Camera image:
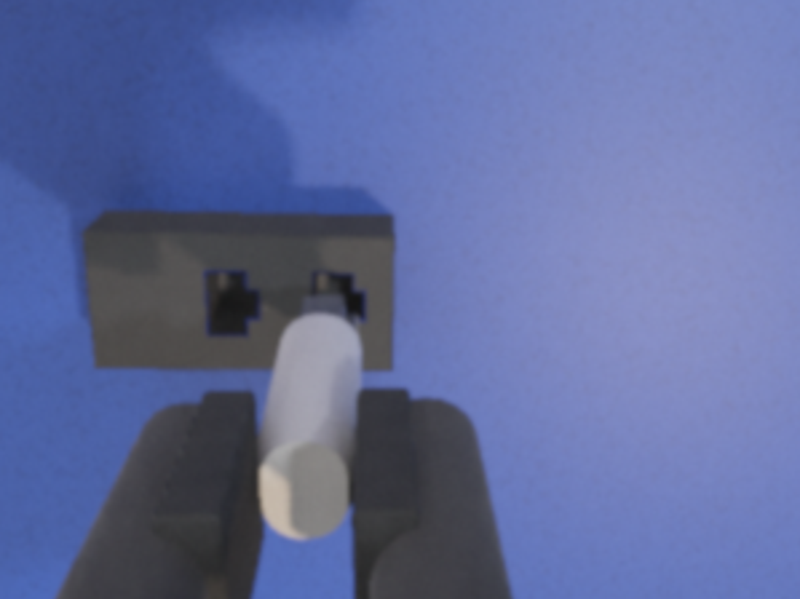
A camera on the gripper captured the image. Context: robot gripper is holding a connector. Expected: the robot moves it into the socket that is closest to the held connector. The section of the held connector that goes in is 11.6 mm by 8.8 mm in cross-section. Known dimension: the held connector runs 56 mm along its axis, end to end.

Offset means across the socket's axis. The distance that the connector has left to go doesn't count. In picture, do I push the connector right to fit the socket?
Yes
